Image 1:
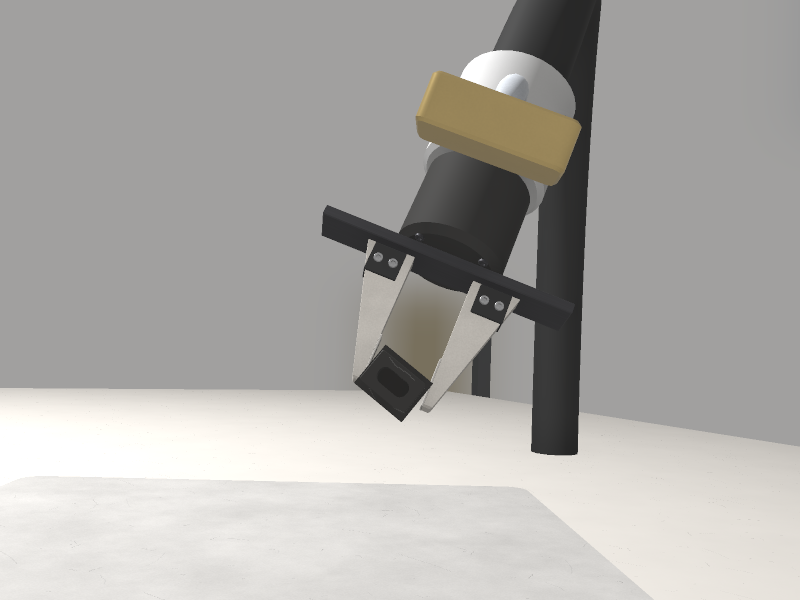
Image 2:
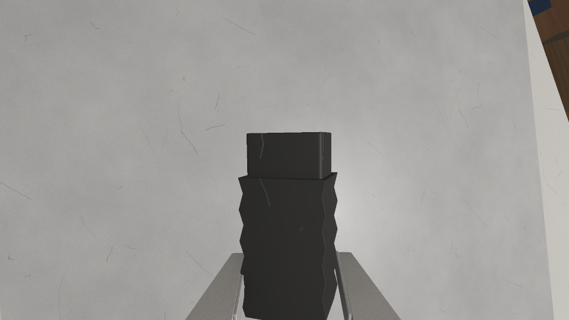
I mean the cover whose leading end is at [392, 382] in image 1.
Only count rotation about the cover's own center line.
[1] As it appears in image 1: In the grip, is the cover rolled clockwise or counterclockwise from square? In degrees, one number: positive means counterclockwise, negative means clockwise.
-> -17

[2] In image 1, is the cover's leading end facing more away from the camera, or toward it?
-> Toward

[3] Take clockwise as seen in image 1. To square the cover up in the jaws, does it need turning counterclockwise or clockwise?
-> Counterclockwise
